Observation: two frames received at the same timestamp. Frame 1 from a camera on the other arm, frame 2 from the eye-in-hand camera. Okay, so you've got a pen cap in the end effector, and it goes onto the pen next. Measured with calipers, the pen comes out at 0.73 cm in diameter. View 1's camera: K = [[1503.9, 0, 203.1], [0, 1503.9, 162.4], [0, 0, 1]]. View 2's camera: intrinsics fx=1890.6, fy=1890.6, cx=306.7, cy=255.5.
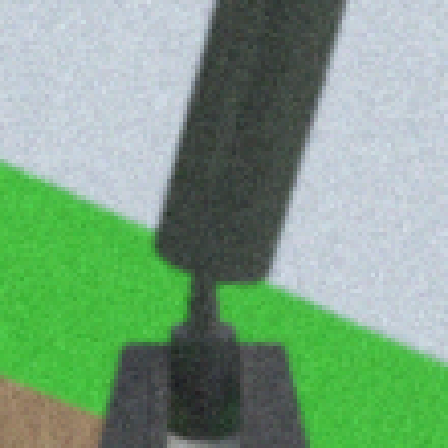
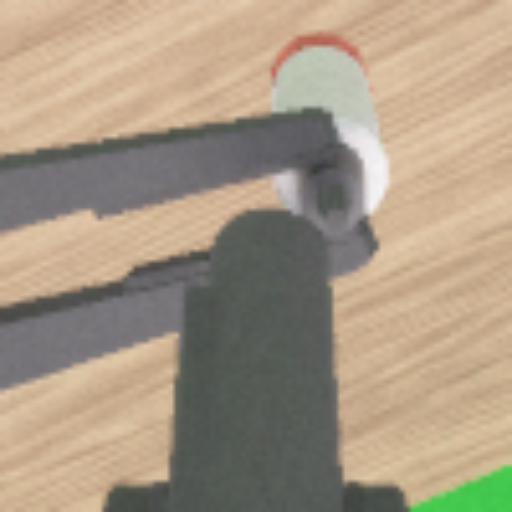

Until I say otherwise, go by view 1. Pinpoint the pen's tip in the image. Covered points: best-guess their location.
[203, 262]

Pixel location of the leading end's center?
[210, 260]

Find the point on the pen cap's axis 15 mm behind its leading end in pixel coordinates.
[252, 107]

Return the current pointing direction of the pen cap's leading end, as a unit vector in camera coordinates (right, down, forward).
[-0.24, 0.92, 0.29]

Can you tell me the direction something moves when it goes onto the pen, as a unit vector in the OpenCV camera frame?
[0.00, 0.98, 0.22]

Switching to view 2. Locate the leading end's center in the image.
[269, 257]

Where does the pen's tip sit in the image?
[335, 220]

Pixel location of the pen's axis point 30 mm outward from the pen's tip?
[348, 325]

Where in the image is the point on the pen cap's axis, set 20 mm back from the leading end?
[270, 383]

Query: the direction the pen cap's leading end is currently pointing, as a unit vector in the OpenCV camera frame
[-0.02, -0.53, 0.85]

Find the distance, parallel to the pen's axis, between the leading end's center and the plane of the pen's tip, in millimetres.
2.3 mm

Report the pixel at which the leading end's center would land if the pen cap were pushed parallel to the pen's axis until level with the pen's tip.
[269, 250]

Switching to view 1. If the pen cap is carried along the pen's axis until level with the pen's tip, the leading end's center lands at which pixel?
[210, 284]

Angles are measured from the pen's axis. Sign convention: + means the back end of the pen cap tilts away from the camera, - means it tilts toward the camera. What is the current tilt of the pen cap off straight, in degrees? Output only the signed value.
-5

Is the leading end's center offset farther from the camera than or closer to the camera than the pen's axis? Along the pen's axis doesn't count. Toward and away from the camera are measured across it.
closer

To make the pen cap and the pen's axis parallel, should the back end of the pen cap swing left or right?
left

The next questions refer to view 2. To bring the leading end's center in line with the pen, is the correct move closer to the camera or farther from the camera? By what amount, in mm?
2.6 mm closer

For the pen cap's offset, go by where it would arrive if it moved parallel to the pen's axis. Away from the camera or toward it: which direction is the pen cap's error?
Away from the camera.
